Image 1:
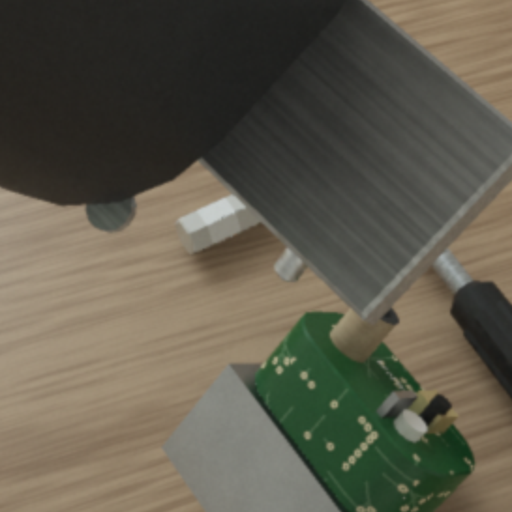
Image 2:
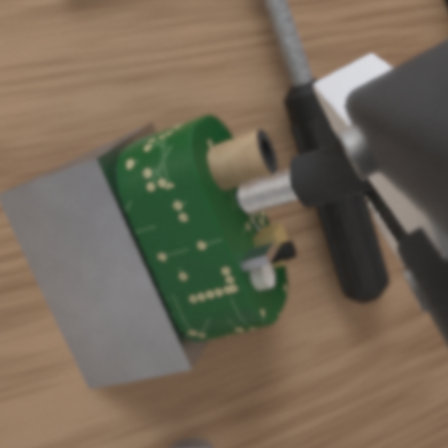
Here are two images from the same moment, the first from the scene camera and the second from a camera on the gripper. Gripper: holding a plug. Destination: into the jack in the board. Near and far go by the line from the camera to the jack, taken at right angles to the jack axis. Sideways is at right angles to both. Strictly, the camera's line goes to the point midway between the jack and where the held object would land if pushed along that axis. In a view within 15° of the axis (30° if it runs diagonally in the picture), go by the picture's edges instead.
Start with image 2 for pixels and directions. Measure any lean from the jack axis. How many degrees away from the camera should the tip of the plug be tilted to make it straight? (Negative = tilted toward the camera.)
-5°

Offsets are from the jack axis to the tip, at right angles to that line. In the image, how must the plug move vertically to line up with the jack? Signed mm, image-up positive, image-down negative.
+7.1 mm

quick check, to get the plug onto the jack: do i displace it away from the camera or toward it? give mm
away from the camera, 40.3 mm

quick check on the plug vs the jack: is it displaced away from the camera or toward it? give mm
toward the camera, 40.3 mm

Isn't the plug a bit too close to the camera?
Yes
